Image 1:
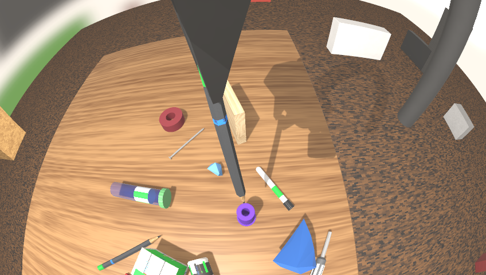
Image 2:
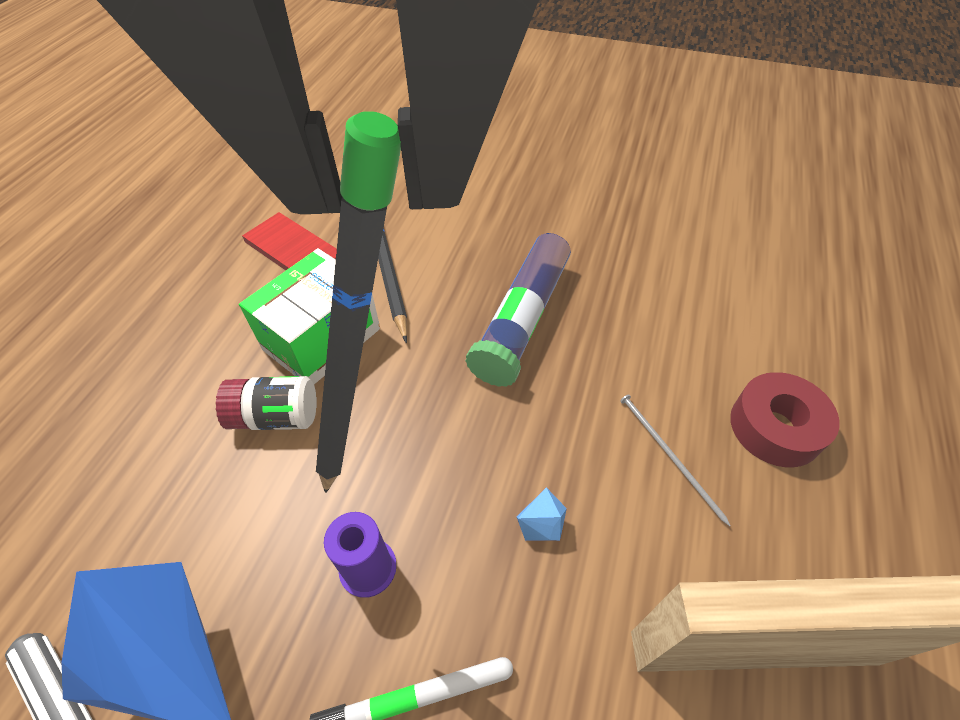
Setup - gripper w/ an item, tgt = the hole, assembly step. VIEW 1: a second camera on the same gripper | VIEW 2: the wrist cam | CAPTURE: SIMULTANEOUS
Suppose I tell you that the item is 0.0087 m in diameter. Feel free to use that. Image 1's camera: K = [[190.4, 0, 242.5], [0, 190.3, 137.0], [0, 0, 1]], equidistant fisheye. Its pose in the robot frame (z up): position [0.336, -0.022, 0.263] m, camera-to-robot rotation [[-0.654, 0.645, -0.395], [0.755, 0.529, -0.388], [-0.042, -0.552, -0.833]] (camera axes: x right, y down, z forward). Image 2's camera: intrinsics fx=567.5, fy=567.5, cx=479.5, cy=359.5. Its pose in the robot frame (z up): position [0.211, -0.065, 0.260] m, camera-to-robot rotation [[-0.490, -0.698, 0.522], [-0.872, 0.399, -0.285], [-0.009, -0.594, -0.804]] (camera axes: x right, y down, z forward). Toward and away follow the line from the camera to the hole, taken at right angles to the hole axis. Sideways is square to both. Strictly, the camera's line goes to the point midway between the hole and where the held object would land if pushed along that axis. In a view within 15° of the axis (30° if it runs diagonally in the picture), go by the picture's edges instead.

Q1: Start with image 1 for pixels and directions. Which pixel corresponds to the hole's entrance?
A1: (245, 211)

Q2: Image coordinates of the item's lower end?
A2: (244, 203)

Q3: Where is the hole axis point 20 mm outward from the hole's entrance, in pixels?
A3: (245, 208)

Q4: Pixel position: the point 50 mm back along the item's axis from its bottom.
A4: (235, 172)

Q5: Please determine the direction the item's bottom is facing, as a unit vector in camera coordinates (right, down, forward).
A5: [0.14, 0.74, 0.66]

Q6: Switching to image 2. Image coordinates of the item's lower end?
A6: (325, 491)

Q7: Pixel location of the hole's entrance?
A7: (351, 537)

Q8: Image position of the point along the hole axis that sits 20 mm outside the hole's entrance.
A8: (341, 519)

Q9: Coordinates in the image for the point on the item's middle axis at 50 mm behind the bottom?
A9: (336, 416)

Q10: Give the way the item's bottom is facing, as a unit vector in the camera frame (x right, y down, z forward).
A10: [-0.26, 0.58, 0.77]

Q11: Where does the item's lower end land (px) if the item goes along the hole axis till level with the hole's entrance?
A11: (351, 537)

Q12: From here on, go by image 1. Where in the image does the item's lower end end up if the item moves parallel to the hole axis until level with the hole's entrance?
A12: (245, 211)

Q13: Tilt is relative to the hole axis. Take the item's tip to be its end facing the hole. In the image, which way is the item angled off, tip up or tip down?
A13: Tip down

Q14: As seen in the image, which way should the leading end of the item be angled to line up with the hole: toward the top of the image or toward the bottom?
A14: top

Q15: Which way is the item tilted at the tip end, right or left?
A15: Right

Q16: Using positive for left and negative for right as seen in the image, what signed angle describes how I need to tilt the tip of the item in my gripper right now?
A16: 6°

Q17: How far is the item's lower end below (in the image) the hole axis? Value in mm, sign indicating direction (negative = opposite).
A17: 0.0
